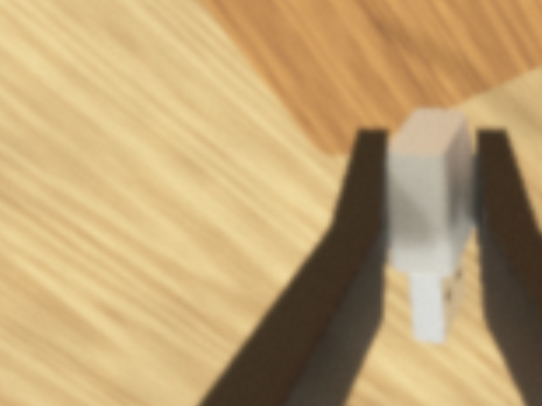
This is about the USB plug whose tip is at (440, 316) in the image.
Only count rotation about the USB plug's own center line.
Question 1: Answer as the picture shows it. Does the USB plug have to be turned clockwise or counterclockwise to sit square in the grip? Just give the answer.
Counterclockwise
